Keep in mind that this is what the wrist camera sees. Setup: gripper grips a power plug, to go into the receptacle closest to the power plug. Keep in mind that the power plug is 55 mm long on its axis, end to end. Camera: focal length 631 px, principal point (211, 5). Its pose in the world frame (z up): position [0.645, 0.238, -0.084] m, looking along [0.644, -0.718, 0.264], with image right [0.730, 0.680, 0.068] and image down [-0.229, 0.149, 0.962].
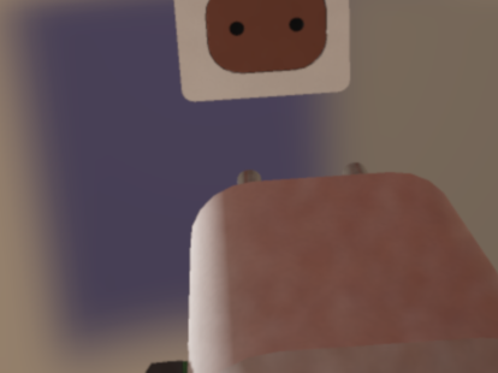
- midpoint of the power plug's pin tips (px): (301, 175)
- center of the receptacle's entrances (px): (266, 26)
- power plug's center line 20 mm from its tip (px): (321, 245)
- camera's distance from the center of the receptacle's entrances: 20.1 cm
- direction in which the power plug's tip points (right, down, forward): [-0.02, -0.26, 0.96]
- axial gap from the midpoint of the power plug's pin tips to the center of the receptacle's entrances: 89.6 mm
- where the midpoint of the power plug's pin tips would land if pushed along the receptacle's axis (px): (260, 27)

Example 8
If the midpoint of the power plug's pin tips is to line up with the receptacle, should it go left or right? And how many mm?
2.0 mm right

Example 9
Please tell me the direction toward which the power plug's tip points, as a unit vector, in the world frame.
[0.67, -0.74, 0.00]

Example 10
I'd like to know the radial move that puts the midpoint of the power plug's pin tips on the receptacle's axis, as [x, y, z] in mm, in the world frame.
[1.5, 1.4, -0.1]

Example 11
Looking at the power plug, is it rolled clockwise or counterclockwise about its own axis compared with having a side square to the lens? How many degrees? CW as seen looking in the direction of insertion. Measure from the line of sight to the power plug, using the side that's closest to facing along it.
13 degrees clockwise

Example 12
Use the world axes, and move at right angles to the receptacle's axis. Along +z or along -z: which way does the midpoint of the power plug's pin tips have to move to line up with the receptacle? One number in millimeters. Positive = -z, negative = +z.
0.1
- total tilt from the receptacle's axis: 0 degrees
